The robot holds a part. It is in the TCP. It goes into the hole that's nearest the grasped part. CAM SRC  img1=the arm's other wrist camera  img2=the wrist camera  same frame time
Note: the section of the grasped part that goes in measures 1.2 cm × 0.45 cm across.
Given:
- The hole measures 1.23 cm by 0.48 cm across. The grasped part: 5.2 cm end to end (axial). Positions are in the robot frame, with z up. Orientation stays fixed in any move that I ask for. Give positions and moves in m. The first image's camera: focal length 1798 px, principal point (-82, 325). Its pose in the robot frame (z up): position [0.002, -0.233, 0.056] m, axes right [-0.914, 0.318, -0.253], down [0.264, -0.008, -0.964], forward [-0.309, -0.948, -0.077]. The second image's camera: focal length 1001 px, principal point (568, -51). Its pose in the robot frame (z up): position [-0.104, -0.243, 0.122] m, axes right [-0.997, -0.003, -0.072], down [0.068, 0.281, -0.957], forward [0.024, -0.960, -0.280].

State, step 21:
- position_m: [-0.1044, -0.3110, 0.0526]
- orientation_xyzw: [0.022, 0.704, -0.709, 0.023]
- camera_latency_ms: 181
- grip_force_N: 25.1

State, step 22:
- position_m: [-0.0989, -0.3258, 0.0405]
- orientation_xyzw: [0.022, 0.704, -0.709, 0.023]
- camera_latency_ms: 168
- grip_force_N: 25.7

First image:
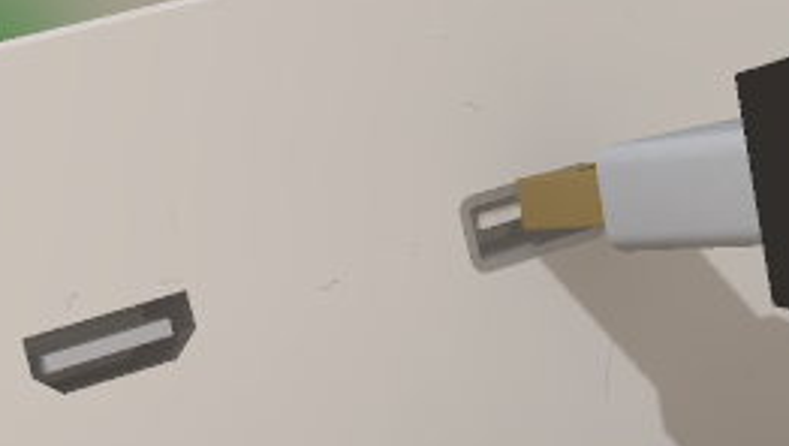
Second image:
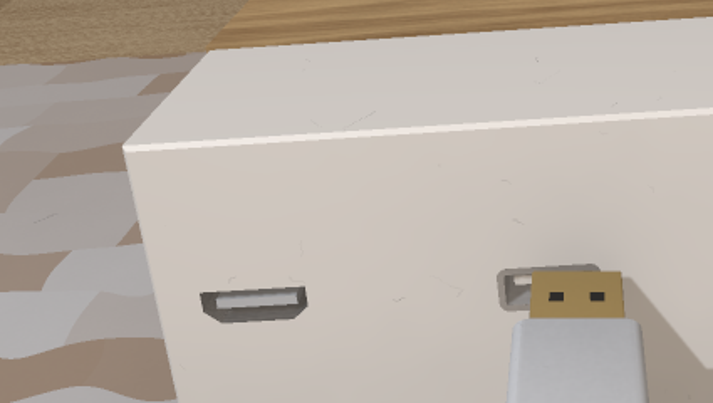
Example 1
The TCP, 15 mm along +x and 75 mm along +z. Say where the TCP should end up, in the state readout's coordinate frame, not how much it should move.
[-0.0839, -0.3258, 0.1155]
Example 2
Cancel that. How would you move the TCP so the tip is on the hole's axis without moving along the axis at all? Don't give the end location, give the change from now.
[0.0038, 0.0000, -0.0011]
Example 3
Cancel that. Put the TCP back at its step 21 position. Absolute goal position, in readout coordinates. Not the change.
[-0.1044, -0.3110, 0.0526]
